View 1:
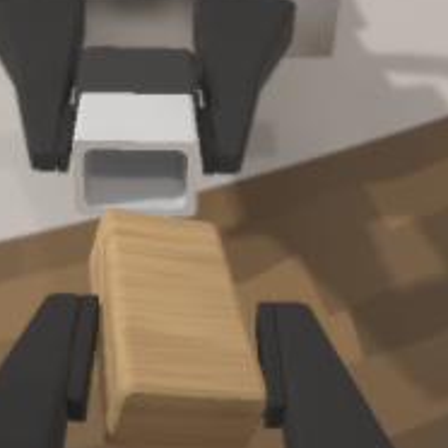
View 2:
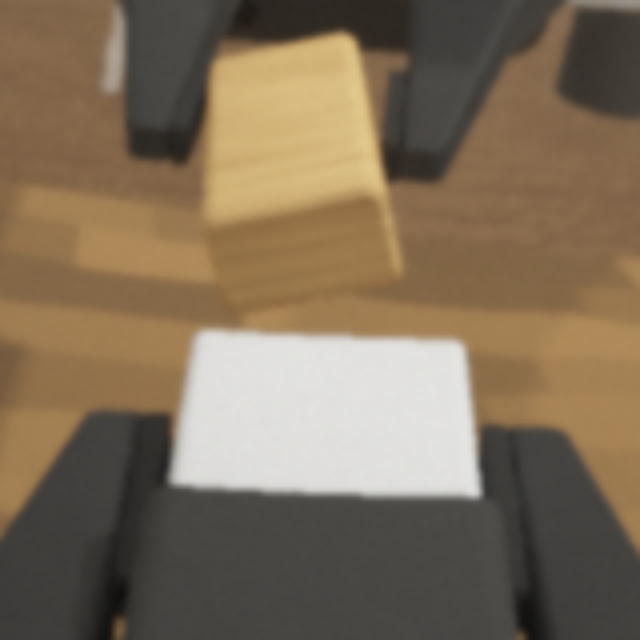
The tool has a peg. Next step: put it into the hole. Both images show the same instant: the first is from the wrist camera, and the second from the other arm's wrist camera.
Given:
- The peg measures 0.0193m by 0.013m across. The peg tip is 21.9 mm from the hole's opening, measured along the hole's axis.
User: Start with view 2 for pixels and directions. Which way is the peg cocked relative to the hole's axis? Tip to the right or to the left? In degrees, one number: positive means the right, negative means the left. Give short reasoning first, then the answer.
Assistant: Tip at (303, 256)
30 mm back along its center line: (291, 117)
If it were straight, that would be at (313, 118)
The difference has a component of 22.0 px to the left
At about 7.99 px/mm, that's 22.0 / 7.99 = 2.8 mm
Its back end leans asin(2.8 / 30) = 5° that way, so its tip points to the right
Answer: 5
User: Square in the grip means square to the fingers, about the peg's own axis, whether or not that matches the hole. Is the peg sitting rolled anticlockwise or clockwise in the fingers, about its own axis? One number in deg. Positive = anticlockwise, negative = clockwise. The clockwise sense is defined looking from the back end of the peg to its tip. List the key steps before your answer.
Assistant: Across its tip, its midline runs from (219, 273) to (388, 238)
Square in the fingers, that would run from (216, 256) to (389, 255)
So it's rolled about 14° clockwise
Answer: -14
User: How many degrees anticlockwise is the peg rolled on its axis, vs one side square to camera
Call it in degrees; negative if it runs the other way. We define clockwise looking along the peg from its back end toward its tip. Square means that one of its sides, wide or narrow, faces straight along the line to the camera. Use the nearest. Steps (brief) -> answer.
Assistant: Across its tip, its midline runs from (219, 273) to (388, 238)
Square to the camera, that would run from (217, 262) to (389, 249)
So it's rolled about 9° clockwise
Answer: -9
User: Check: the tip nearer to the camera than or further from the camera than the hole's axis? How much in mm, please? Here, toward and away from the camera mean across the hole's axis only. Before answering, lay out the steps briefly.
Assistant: View 2: tip at (303, 256), hole at (326, 410)
View 1: tip at (152, 245), hole at (135, 179)
Let g be the gap along the axis, d the offset away from view 2's camera, and s the offset to the right in view 2
s ≈ -3.0 mm
In view 2 it looks 16.0 mm out along the axis: 0.67 g - 0.74 d - 0.01 s = 16.0
In view 1 it looks 10.7 mm out along the axis: 0.56 g + 0.83 d + 0.02 s = 10.7
Solving: g = 21.9 mm, d = -1.8 mm
Answer: 1.8 mm nearer
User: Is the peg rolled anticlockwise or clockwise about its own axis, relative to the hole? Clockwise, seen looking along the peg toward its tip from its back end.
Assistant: clockwise
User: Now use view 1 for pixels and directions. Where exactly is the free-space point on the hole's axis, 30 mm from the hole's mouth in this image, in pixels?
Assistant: (135, 285)
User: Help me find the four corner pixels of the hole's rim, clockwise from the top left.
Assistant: (82, 148), (188, 150), (186, 208), (84, 207)
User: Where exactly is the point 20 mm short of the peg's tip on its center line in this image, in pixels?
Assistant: (168, 330)
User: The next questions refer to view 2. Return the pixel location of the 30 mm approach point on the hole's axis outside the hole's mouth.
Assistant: (332, 228)
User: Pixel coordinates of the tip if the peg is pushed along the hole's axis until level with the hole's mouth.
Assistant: (294, 395)
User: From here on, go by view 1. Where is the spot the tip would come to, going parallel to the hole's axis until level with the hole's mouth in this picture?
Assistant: (151, 172)
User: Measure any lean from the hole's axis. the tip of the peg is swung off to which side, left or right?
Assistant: left
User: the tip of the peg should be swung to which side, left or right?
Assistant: right
